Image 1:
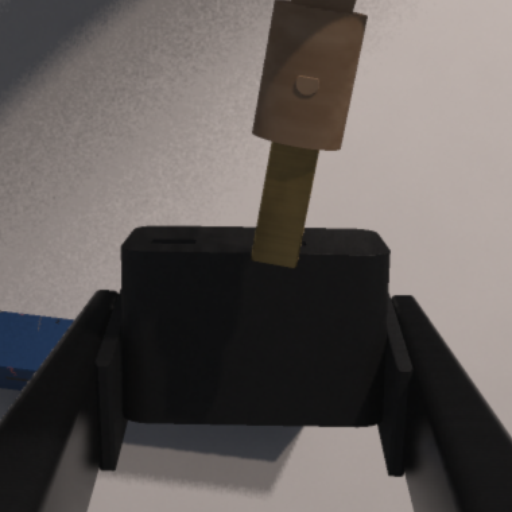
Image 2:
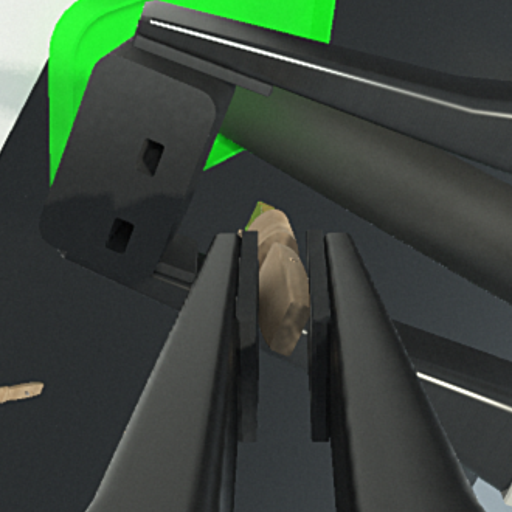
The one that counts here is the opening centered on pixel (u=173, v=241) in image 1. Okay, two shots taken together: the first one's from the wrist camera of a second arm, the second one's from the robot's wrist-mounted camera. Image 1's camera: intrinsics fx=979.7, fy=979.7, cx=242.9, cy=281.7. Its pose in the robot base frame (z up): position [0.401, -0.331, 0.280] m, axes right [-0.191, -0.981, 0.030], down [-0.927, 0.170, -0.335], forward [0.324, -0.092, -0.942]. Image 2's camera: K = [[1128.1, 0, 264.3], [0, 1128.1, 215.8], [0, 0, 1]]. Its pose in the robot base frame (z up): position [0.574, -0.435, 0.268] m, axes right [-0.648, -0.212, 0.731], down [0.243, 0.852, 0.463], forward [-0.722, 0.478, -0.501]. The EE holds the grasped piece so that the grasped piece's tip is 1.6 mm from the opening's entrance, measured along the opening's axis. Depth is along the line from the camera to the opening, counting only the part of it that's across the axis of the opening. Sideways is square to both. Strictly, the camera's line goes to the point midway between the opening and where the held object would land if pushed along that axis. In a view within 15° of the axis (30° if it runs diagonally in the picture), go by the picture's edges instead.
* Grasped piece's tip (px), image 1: [273, 260]
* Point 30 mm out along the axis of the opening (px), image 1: [173, 15]
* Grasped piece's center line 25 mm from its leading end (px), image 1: [314, 43]
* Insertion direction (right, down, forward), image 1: [-0.01, 0.98, 0.21]
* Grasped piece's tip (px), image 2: [260, 218]
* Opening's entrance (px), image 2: [119, 235]
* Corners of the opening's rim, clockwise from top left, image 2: [115, 216], [135, 224], [123, 255], [104, 246]
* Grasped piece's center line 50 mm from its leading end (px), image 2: [285, 311]
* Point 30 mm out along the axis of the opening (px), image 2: [70, 303]
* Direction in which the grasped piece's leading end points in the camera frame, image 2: [-0.07, -0.23, 0.97]
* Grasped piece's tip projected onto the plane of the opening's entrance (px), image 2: [261, 215]
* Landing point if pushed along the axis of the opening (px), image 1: [273, 274]
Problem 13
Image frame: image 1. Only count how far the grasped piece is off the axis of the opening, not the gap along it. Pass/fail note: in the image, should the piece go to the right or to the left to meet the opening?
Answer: To the left
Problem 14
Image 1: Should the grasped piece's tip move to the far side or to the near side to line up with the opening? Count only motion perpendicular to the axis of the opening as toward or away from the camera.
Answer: Far side
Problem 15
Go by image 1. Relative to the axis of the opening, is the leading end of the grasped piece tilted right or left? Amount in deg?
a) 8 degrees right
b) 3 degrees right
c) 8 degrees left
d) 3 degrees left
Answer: c
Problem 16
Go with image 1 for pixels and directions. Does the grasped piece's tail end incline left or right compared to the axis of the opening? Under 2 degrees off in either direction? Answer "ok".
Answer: Right
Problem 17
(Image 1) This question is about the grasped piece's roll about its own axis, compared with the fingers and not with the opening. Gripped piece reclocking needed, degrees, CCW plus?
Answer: +25°
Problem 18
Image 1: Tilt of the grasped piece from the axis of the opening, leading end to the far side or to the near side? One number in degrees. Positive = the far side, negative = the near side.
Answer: 8
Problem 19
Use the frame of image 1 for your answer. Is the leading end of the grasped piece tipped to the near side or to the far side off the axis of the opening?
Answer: Far side
